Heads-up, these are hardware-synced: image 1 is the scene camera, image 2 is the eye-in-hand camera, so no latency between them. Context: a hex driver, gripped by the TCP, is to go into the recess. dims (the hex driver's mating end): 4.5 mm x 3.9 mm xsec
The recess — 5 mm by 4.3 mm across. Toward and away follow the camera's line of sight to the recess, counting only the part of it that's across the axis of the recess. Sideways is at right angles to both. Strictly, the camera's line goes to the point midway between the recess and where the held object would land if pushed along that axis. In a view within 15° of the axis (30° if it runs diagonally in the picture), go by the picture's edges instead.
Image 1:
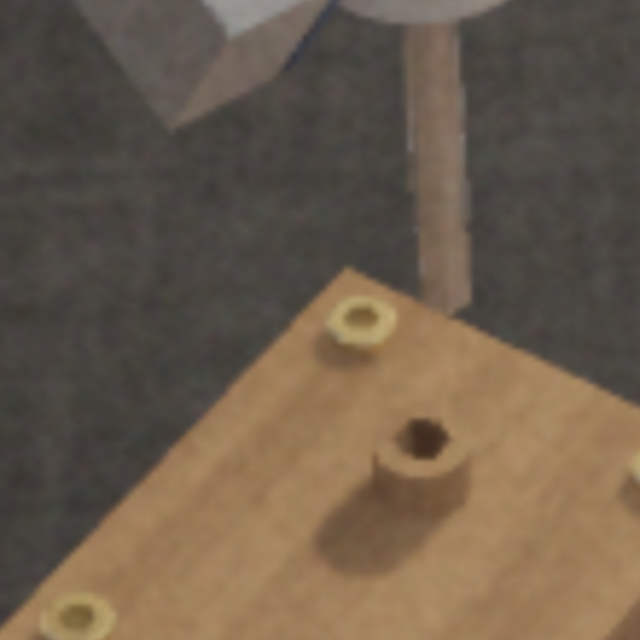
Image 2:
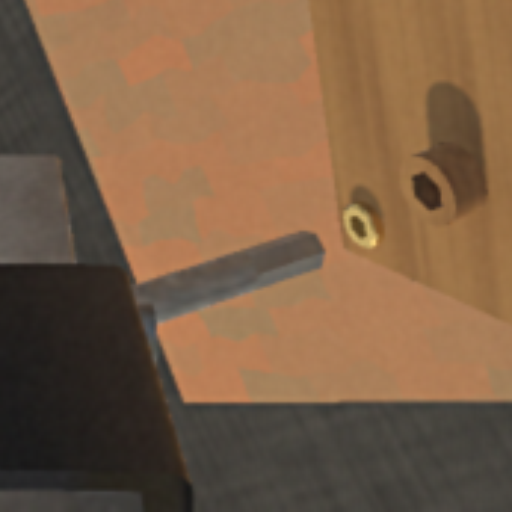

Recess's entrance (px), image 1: [422, 439]
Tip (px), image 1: [446, 296]
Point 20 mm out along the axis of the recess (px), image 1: [416, 272]
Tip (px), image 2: [314, 248]
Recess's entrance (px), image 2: [426, 191]
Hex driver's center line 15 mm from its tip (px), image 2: [209, 283]
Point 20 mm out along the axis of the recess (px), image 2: [300, 248]
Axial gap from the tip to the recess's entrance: 17 mm
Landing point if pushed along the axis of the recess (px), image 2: [417, 200]
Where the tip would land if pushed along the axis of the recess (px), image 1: [450, 434]

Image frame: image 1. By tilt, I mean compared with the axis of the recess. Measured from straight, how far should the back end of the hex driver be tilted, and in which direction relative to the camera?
4°, away from the camera

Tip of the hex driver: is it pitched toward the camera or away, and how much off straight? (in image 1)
Away, 4°

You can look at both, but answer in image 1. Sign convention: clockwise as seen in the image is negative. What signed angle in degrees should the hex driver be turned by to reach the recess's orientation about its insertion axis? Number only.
20

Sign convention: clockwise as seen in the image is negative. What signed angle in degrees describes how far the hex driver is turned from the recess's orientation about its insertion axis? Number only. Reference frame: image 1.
-20
